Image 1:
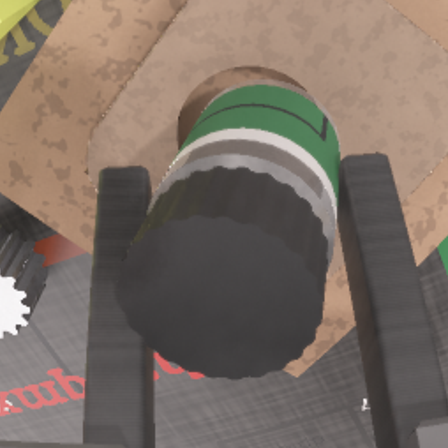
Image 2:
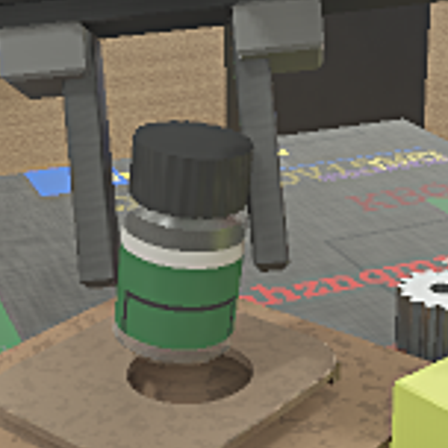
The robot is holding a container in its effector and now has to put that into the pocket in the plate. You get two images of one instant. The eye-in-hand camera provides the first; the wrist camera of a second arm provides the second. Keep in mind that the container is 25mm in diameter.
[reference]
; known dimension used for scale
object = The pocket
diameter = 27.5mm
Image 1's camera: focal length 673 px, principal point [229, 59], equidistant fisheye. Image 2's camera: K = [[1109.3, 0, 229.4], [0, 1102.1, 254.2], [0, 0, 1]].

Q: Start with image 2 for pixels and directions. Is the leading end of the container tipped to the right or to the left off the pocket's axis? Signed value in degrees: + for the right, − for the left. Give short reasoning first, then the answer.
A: Leading end at [172, 341]
30 mm back along its center line: [186, 210]
If it were straight, that would be at [167, 209]
The difference has a component of 19.1 px to the right
At about 5.01 px/mm, that's 19.1 / 5.01 = 3.8 mm
Its rear end leans asin(3.8 / 30) = 7° that way, so its leading end points to the left
Final answer: -7

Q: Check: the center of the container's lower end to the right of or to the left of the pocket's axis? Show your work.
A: Leading end at [172, 341], pocket at [189, 371]
Gap along the axis ≈ 8.6 mm
Pushed straight in, it lands at [173, 376]
Its miss has a component of 16.1 px to the left
Scale that way ≈ 4.66 px/mm
Offset = 16.1 / 4.66 = 3.5 mm
Final answer: Left

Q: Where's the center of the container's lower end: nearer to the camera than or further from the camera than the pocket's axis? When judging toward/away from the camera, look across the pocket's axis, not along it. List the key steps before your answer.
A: Image 2: leading end at [172, 341], pocket at [189, 371]
Image 1: leading end at [267, 144], pocket at [250, 136]
Let g be the gap along the axis, d the offset away from image 2's camera, and s the offset to the right in image 2
s ≈ -3.5 mm
In image 2 it looks 6.4 mm out along the axis: 0.87 g + 0.49 d = 6.4
In image 1 it looks 1.2 mm out along the axis: 0.4 g + 0.91 d + 0.13 s = 1.2
Solving: g = 8.4 mm, d = -1.9 mm
Final answer: Nearer

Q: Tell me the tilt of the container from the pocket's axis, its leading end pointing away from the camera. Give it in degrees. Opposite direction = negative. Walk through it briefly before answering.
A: If it were straight, the container would be seen about 62° from end-on
It's seen about 62° from end-on
Its rear end leans 62 - 62 = 0°
Final answer: 0

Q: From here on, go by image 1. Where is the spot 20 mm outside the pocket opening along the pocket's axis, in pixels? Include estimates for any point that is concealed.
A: [247, 187]

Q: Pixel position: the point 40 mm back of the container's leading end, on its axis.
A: [225, 279]

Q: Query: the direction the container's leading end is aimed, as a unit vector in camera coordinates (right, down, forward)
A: [0.18, -0.29, 0.94]

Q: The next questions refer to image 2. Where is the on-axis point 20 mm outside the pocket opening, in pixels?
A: [187, 287]

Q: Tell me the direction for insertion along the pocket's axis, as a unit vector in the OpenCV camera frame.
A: [0.01, 0.92, 0.40]

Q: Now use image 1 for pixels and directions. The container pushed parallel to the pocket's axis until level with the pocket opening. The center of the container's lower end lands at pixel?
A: [267, 125]

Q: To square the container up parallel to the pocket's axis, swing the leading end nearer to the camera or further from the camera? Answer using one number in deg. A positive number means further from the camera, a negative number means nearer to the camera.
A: 0
